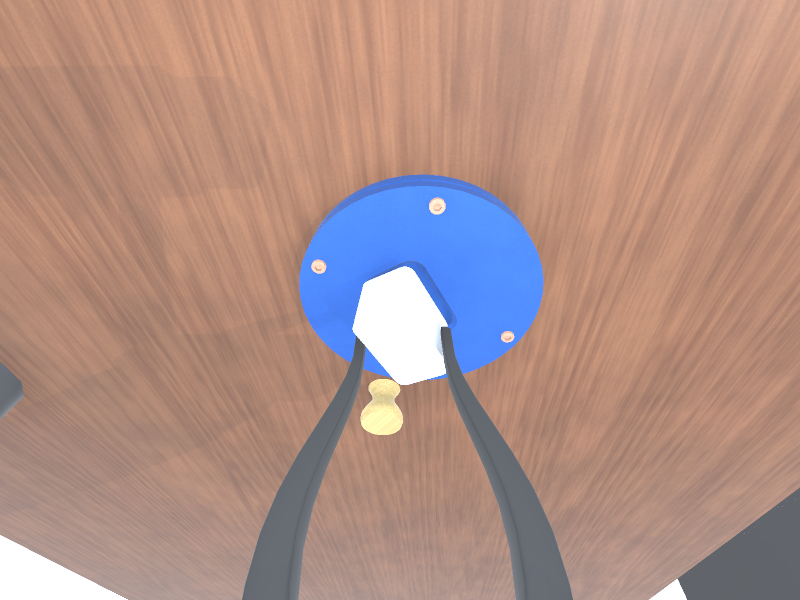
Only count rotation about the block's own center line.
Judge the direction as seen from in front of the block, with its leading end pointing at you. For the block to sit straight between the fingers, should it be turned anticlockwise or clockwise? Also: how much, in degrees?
anticlockwise, 28.2°
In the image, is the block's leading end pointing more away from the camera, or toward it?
away
